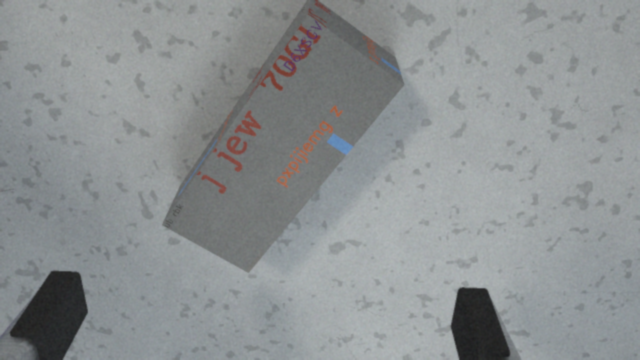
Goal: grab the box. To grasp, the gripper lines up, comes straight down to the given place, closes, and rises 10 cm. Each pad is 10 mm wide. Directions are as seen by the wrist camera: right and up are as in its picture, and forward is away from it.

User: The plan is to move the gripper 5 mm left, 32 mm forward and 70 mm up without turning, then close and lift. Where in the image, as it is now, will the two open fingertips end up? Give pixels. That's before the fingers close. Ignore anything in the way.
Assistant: (114, 29) and (412, 41)

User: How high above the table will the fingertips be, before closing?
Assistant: 17 mm

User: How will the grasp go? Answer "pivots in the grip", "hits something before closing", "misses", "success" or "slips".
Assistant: slips

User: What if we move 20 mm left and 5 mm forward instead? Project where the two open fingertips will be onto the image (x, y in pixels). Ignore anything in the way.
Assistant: (13, 288) and (367, 302)

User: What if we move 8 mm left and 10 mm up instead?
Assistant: (51, 248) and (420, 263)

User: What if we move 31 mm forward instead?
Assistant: (129, 271) and (428, 283)

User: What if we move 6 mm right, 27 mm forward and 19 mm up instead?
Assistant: (146, 207) and (452, 219)

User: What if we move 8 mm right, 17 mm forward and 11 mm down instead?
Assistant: (142, 321) and (468, 334)

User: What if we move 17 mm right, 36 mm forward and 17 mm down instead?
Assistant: (191, 326) and (483, 338)

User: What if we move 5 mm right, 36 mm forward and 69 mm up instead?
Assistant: (152, 37) and (443, 49)
